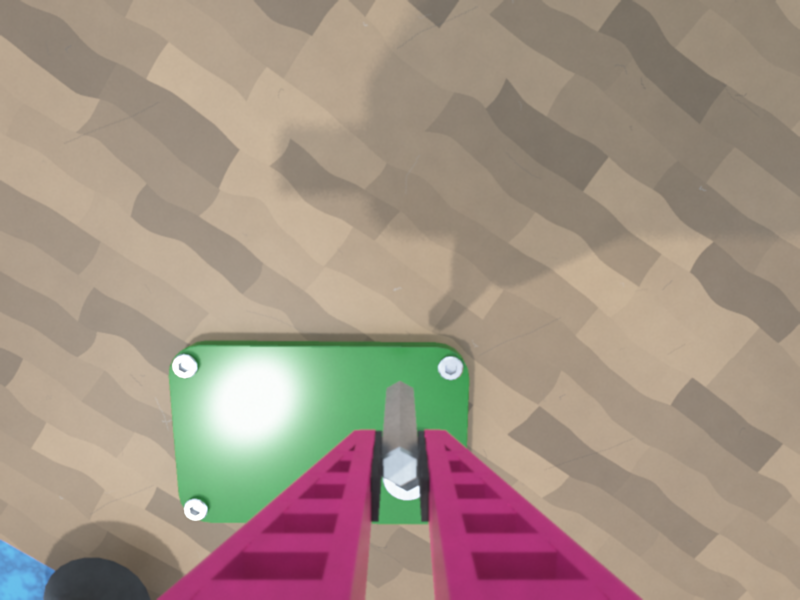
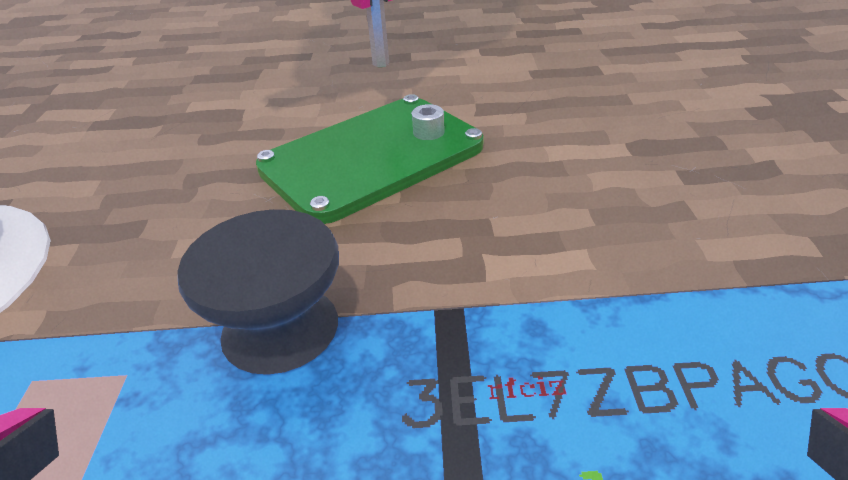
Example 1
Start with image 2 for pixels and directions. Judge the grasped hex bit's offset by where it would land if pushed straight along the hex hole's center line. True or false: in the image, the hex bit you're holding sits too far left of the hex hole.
True

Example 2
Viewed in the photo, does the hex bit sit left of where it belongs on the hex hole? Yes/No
Yes

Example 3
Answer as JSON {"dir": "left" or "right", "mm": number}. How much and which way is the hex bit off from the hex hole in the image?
{"dir": "left", "mm": 17}

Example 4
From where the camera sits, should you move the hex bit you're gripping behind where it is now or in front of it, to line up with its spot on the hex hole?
In front

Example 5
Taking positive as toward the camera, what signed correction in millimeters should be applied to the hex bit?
+22 mm

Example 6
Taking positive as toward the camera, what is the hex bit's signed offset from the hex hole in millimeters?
-22 mm
